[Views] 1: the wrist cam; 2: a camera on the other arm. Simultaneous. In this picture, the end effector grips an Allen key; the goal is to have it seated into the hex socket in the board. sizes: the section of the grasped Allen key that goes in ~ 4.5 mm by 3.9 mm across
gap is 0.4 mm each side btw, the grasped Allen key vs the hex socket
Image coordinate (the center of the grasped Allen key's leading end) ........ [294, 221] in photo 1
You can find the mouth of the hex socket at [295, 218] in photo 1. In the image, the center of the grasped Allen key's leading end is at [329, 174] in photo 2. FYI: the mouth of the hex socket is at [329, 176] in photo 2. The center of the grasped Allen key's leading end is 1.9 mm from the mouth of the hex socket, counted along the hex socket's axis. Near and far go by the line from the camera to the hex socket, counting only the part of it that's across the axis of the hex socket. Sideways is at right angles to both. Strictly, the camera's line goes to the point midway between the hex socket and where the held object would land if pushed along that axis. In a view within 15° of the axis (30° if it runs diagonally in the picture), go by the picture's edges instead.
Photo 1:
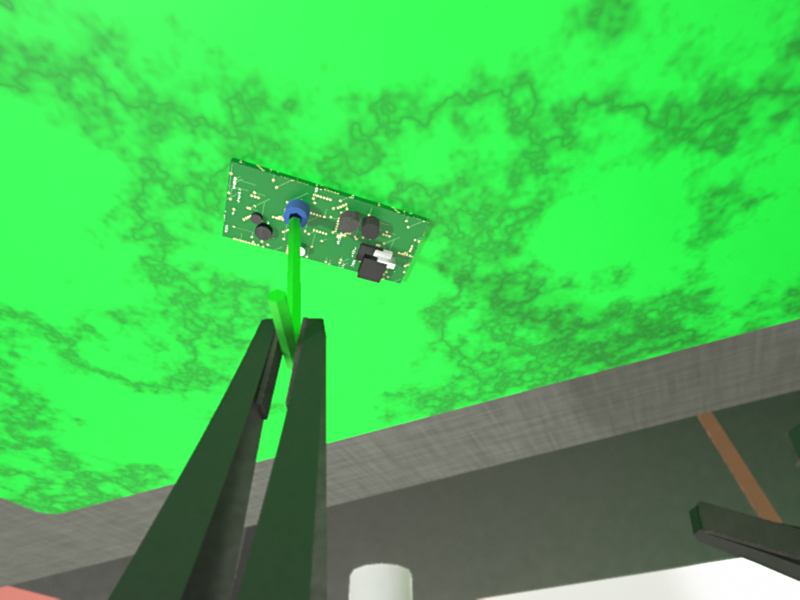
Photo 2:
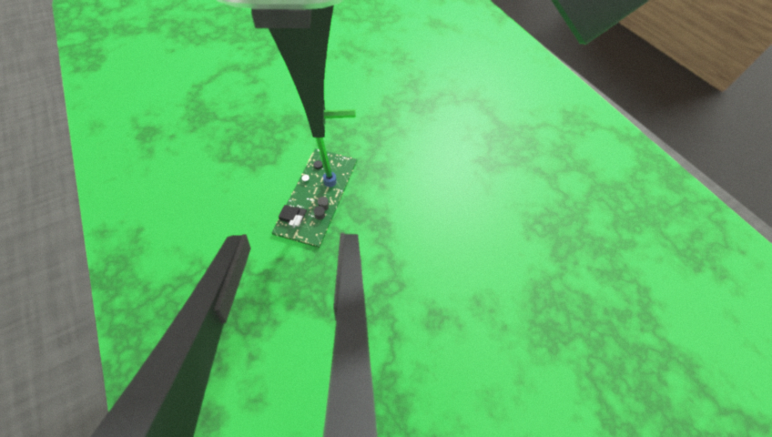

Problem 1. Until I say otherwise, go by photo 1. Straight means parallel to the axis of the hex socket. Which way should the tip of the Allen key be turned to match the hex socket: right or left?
Right
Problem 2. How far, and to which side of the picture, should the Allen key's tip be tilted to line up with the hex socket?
8° to the right
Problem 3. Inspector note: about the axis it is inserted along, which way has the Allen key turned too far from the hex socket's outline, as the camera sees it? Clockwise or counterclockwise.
counterclockwise
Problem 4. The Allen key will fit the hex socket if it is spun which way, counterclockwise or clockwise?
clockwise
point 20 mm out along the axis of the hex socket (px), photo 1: [286, 249]
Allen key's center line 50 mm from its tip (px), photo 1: [293, 316]
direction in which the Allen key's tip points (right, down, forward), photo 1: [-0.17, -0.68, 0.71]
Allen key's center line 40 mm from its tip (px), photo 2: [320, 142]
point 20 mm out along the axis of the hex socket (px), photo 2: [326, 158]
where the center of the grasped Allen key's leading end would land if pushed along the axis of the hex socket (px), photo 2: [329, 176]
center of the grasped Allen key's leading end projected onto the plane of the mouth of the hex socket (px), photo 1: [295, 218]
